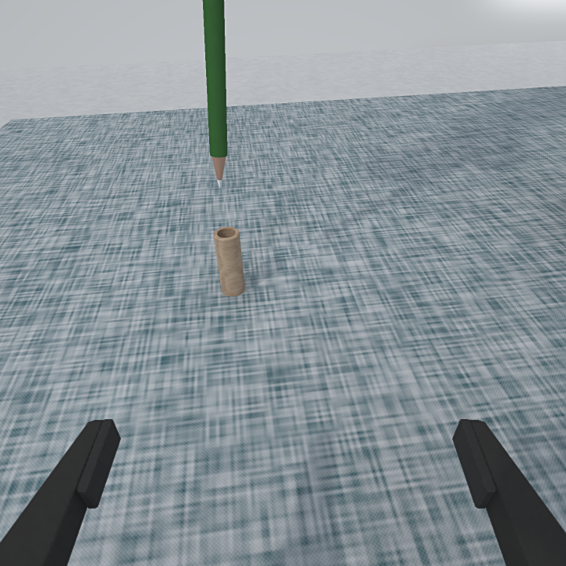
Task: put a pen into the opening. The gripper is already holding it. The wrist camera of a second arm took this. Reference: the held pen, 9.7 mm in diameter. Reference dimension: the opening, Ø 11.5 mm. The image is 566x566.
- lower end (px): (219, 187)
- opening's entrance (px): (226, 233)
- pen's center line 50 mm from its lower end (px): (216, 93)
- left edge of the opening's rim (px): (217, 234)
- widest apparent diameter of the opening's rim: 19 px
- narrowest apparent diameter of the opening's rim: 9 px
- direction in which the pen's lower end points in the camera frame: [-0.06, 0.81, 0.58]
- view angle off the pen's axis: 67°
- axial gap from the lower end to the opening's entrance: 31.1 mm
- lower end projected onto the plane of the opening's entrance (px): (225, 234)

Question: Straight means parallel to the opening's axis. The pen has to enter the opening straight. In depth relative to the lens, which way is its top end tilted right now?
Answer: Away from the lens

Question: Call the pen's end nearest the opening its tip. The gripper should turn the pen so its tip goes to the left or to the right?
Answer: So the tip goes to the right.

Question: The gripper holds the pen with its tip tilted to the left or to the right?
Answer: The tip is tilted to the left.
